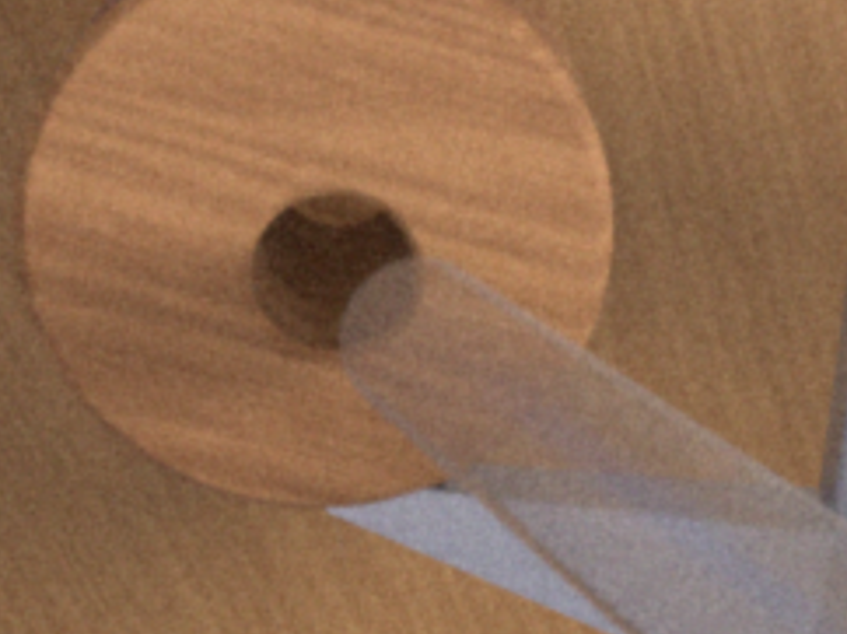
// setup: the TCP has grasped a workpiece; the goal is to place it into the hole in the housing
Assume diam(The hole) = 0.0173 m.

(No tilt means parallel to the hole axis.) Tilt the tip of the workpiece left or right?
Right
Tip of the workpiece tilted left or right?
Left
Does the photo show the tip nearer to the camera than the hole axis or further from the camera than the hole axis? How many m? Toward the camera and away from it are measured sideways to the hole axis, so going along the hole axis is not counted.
0.0026 m further
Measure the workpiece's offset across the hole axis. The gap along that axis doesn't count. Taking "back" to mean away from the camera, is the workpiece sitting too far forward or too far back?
too far back
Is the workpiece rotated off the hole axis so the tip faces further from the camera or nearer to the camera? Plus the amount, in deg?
3 degrees further
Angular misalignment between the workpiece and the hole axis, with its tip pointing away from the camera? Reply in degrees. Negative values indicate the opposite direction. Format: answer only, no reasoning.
3
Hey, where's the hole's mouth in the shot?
(332, 276)
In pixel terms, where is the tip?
(411, 332)
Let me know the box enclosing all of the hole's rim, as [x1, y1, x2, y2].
[250, 196, 415, 353]
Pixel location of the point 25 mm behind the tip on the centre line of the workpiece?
(514, 411)
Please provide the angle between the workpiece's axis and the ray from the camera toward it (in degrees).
27
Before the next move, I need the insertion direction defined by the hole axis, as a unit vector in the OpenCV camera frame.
[0.00, -0.28, 0.96]
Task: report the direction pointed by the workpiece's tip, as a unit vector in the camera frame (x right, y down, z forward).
[-0.35, -0.22, 0.91]
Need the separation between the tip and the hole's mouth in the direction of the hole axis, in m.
0.0096
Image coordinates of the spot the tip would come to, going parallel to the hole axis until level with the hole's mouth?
(410, 300)
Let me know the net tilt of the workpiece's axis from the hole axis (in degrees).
21
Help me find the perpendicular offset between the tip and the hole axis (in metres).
0.0085
